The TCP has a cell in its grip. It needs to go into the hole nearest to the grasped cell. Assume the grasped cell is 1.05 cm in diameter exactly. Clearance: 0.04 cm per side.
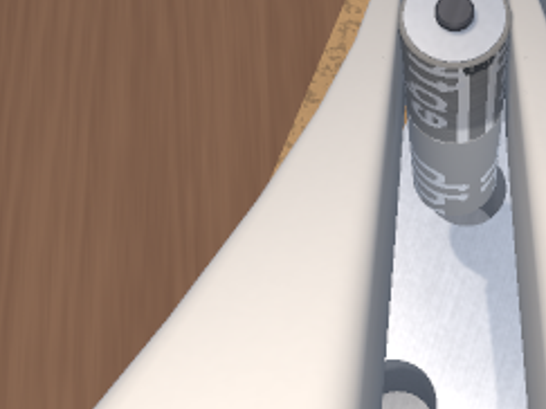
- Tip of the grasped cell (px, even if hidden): (454, 176)
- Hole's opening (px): (466, 187)
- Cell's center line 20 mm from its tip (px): (454, 115)
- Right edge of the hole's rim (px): (506, 190)
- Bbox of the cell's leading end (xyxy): [414, 139, 494, 215]
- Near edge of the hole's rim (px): (463, 226)
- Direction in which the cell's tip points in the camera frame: [0.00, 0.45, 0.89]

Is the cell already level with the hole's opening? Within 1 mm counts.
No
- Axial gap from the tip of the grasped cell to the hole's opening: 0.016 m
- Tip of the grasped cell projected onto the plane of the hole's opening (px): (452, 215)

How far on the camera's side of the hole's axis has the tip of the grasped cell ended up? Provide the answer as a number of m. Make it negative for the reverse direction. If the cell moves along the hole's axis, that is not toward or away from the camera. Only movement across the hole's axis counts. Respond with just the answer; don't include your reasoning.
0.004

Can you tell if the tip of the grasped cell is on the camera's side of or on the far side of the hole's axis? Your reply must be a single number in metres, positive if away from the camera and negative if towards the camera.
-0.004

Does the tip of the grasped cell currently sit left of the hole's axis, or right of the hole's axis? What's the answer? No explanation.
Left

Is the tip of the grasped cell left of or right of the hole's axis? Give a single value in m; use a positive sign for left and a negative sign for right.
0.002
